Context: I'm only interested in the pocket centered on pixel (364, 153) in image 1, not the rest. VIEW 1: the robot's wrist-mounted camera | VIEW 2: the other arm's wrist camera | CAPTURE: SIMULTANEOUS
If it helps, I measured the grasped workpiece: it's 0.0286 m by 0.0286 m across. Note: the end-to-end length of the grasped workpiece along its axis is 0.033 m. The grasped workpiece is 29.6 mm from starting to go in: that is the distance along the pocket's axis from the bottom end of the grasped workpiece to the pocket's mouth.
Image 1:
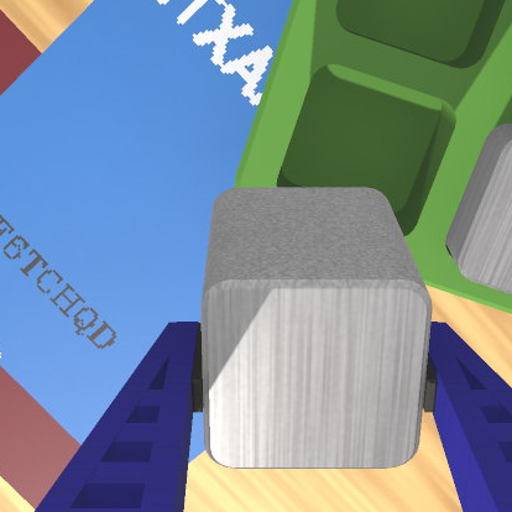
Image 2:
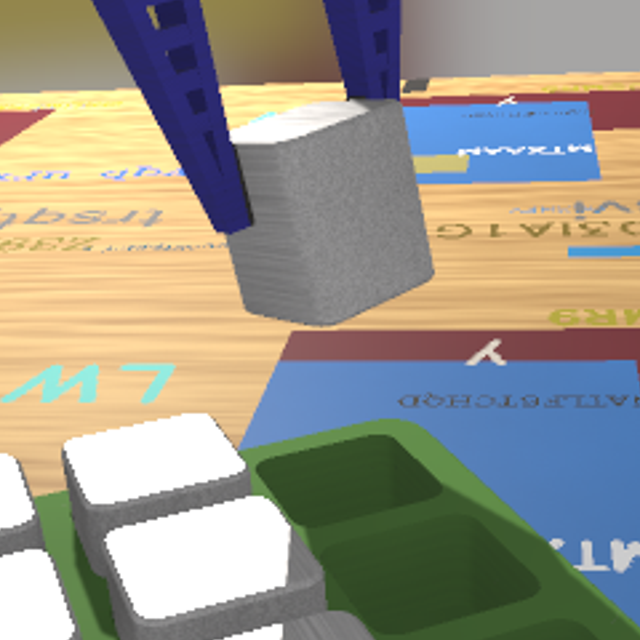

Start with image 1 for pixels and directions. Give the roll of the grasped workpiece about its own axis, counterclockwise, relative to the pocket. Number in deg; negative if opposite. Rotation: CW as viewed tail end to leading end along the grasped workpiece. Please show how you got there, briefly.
Across its leading end, its midline runs from [218, 266] to [380, 266]
Matched to the pocket, that would run from [221, 243] to [375, 287]
So it's rolled about 18° counterclockwise
Answer: +18

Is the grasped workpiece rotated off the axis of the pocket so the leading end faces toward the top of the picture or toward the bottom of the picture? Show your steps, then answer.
Leading end at [299, 266]
30 mm back along its center line: [312, 369]
If it were straight, that would be at [292, 340]
The difference has a component of 29.8 px toward the bottom of the picture
At about 7.13 px/mm, that's 29.8 / 7.13 = 4.2 mm
Its tail end leans asin(4.2 / 30) = 8° that way, so its leading end points toward the top of the picture
Answer: up

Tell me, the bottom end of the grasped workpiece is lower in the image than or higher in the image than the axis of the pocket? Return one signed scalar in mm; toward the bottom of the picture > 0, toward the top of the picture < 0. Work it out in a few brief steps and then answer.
Leading end at [299, 266], pocket at [364, 153]
Gap along the axis ≈ 29.6 mm
Pushed straight in, it lands at [303, 219]
Its miss has a component of 67.2 px toward the bottom of the picture
Scale that way ≈ 4.89 px/mm
Offset = 67.2 / 4.89 = 13.7 mm
Answer: +13.7

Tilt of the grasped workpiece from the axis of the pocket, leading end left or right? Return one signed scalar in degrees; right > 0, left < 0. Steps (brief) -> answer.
Leading end at [299, 266]
30 mm back along its center line: [312, 369]
If it were straight, that would be at [292, 340]
The difference has a component of 20.5 px right
At about 7.72 px/mm, that's 20.5 / 7.72 = 2.7 mm
Its tail end leans asin(2.7 / 30) = 5° that way, so its leading end points left
Answer: -5
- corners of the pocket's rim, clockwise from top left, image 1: [318, 57], [463, 106], [408, 244], [270, 197]
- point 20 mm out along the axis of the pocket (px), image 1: [370, 174]
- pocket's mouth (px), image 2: [346, 477]
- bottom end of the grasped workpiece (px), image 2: [339, 295]
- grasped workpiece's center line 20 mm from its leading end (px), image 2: [315, 191]
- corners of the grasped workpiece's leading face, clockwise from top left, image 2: [243, 312], [349, 265], [438, 277], [327, 329]
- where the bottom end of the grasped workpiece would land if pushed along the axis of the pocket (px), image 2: [348, 434]

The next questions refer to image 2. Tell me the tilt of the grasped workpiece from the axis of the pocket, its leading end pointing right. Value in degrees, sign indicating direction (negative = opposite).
+9

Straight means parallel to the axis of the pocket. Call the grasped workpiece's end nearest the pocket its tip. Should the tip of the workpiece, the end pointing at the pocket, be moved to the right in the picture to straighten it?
No
